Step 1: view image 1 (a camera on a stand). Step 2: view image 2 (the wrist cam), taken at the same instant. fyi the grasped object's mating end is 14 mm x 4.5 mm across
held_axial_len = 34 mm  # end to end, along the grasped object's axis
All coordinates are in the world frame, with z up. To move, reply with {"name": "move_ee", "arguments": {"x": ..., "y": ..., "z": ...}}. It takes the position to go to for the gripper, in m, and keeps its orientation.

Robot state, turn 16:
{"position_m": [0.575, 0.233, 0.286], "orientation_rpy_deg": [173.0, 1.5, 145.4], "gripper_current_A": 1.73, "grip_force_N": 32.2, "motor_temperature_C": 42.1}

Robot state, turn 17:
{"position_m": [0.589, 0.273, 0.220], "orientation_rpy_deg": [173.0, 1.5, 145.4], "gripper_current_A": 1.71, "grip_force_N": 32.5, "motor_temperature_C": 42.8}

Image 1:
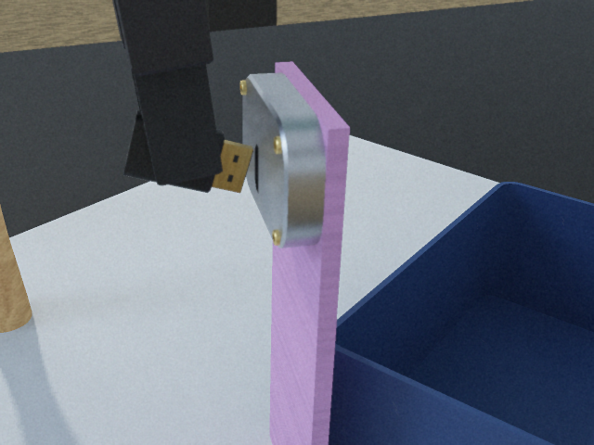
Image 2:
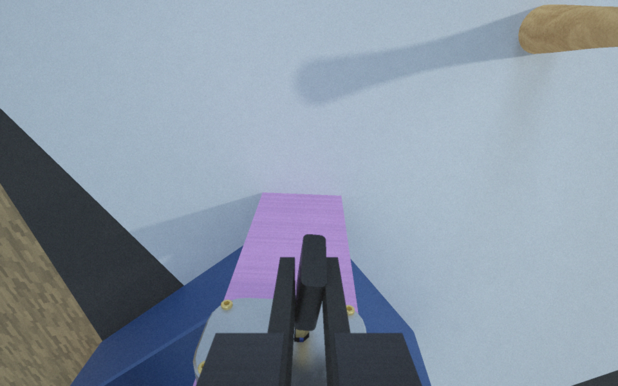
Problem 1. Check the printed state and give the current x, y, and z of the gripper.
[0.589, 0.273, 0.220]
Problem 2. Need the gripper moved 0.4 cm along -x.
{"name": "move_ee", "arguments": {"x": 0.585, "y": 0.273, "z": 0.220}}
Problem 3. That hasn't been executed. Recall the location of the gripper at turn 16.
[0.575, 0.233, 0.286]
